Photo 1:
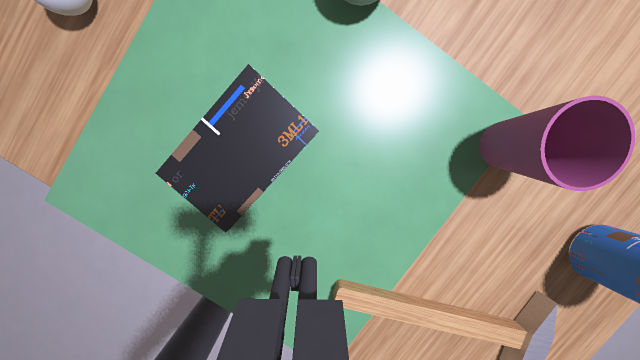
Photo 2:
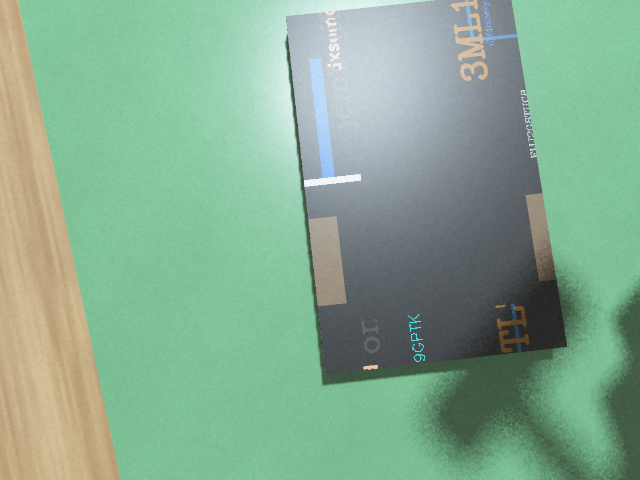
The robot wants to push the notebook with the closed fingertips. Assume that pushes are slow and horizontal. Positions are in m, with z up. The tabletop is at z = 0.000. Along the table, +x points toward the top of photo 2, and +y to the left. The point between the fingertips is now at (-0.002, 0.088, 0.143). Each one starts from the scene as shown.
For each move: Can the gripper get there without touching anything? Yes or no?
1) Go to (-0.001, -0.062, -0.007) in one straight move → No
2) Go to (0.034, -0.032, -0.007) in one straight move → No
